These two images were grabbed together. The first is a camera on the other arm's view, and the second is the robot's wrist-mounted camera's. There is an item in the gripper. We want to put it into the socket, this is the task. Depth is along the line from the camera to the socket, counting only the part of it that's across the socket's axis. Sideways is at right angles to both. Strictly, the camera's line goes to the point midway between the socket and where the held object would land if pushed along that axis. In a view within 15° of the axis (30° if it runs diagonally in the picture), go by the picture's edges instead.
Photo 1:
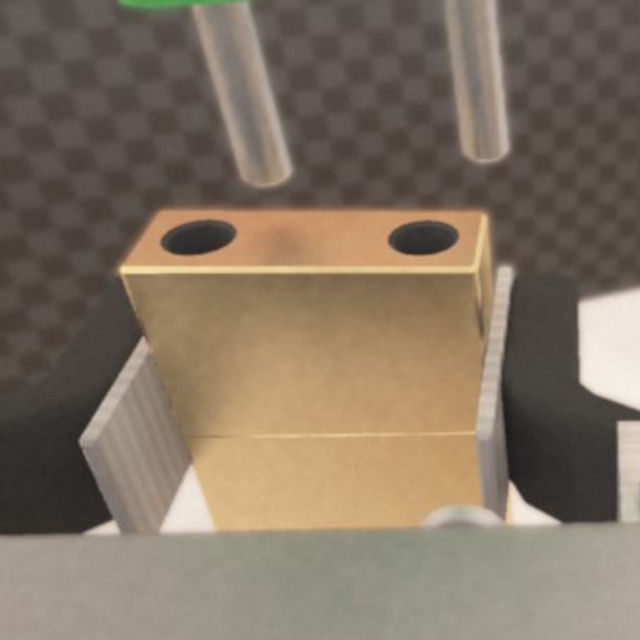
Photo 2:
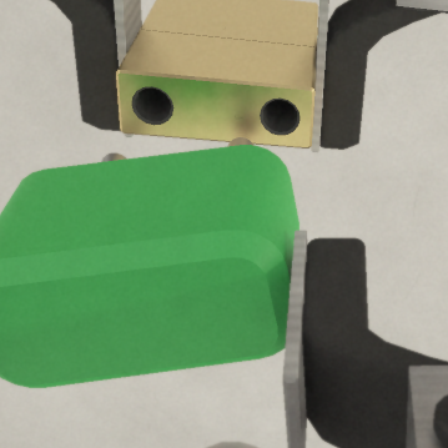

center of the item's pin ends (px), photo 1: [379, 165]
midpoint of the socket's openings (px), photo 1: [312, 237]
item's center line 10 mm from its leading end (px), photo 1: [359, 57]
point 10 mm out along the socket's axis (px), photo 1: [288, 129]
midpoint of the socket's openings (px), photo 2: [217, 111]
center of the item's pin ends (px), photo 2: [179, 157]
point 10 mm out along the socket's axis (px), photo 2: [209, 139]
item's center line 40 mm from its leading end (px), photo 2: [136, 301]
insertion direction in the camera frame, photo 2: [-0.09, -0.59, 0.81]
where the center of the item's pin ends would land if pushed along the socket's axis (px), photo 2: [182, 146]
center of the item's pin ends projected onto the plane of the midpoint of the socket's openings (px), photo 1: [385, 202]

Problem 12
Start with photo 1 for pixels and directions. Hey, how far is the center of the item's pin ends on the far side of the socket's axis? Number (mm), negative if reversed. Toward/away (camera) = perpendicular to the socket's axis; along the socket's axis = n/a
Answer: +4.6

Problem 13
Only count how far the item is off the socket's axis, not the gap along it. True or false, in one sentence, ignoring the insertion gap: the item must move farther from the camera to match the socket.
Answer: False, it must not move farther from the camera.

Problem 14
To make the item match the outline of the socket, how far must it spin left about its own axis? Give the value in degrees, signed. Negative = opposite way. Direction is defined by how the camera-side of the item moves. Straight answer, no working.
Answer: +12

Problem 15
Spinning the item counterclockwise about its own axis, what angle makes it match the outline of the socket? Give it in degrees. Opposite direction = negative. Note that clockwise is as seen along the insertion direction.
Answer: -12

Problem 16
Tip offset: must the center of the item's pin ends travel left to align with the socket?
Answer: yes

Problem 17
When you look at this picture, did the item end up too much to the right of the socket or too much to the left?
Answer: right

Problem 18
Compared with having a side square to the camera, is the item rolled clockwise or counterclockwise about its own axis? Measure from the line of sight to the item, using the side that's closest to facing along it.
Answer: clockwise

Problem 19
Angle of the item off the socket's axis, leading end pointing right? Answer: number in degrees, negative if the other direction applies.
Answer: +2

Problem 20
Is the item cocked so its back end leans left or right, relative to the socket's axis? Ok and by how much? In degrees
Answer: left, 2 degrees

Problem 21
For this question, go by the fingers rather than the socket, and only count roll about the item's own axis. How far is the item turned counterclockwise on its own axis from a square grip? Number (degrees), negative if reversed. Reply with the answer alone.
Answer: +7

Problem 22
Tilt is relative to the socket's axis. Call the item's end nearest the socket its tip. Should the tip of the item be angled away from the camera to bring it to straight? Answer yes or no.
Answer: no

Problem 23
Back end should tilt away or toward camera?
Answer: away

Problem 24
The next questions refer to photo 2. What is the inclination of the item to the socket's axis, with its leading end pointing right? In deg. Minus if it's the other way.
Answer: 0

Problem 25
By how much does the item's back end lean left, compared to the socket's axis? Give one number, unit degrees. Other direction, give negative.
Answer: 0
